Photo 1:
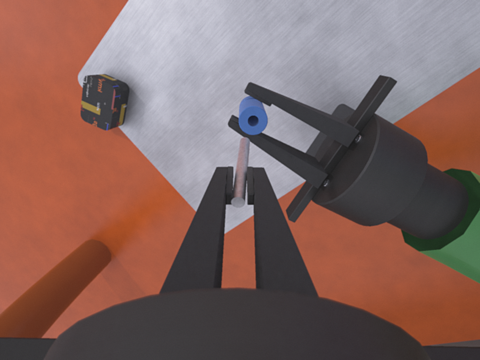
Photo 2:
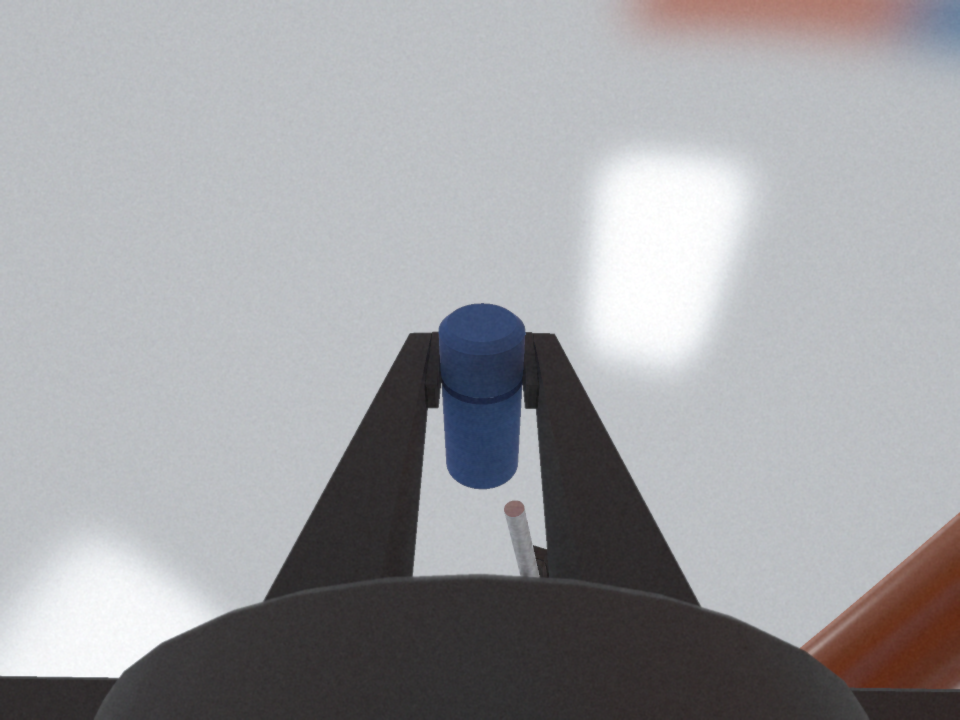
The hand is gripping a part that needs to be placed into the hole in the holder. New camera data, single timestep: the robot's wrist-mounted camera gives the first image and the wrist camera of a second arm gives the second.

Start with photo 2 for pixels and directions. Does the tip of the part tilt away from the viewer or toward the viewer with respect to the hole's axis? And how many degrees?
Away, 1 deg
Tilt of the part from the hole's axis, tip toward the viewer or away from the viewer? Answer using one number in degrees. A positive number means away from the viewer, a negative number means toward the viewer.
1
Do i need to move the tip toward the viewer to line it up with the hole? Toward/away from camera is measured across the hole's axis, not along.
Yes
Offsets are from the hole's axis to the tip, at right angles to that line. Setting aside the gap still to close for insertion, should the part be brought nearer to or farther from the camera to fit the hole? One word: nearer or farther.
nearer
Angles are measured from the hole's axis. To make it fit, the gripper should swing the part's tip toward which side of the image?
Right
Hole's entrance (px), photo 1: [253, 120]
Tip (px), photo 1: [244, 141]
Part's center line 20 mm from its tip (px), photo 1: [242, 163]
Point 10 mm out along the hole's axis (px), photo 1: [253, 125]
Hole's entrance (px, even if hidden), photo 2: [482, 462]
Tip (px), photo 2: [514, 508]
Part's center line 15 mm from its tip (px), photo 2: [522, 546]
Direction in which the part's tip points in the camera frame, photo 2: [-0.19, -0.80, -0.57]
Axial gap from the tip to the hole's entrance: 17.6 mm
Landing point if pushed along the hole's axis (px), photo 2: [516, 458]
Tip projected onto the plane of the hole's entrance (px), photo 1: [244, 132]
